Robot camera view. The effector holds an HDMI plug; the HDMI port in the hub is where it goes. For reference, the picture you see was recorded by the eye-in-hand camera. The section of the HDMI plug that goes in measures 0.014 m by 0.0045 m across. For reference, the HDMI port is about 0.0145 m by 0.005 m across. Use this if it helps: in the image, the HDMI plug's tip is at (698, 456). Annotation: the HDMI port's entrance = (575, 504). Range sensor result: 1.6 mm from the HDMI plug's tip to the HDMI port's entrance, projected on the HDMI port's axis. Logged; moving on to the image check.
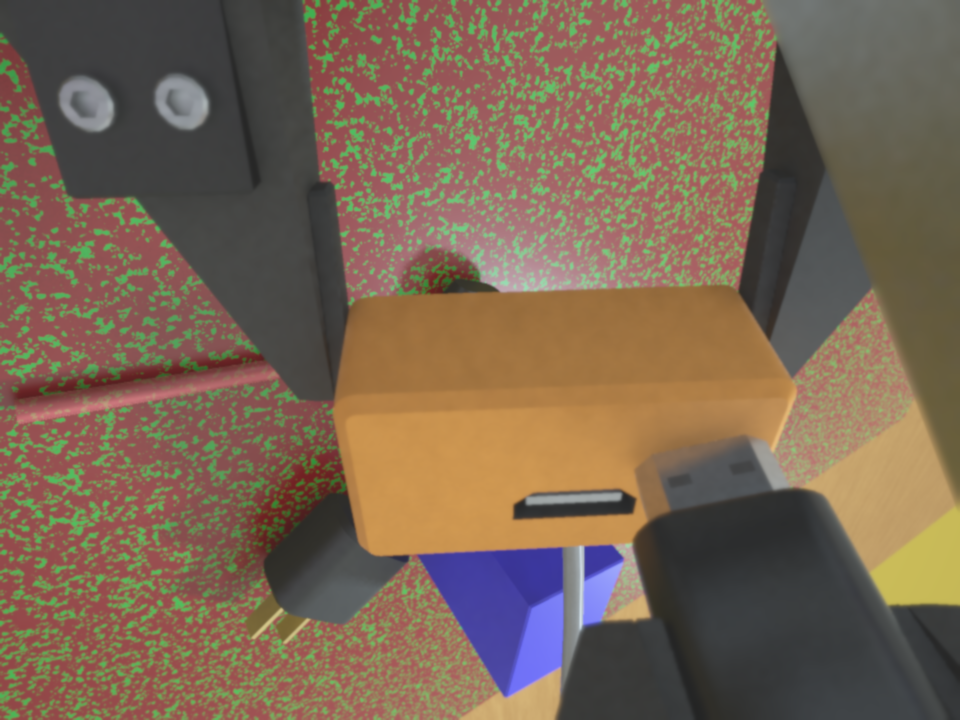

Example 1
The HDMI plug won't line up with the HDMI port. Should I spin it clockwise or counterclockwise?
Spin it 15° clockwise.
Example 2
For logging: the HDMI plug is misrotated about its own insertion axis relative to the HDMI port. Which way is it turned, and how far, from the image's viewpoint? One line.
counterclockwise 15 degrees
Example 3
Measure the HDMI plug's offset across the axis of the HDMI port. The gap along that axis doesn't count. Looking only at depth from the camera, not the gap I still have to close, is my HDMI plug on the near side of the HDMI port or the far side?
It's on the near side.
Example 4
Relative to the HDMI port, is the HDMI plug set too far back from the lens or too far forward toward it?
Too far forward toward the lens, 5 mm.
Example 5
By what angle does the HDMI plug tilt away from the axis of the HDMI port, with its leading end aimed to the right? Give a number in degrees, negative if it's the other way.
0
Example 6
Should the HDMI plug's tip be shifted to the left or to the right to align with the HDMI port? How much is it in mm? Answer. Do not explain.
15 mm left
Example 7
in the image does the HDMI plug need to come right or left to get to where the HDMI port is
left
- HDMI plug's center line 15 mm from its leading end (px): (749, 582)
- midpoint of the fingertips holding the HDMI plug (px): (763, 626)
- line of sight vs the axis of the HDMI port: 53°
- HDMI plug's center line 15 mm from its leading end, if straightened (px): (749, 582)
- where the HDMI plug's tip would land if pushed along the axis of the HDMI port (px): (694, 445)
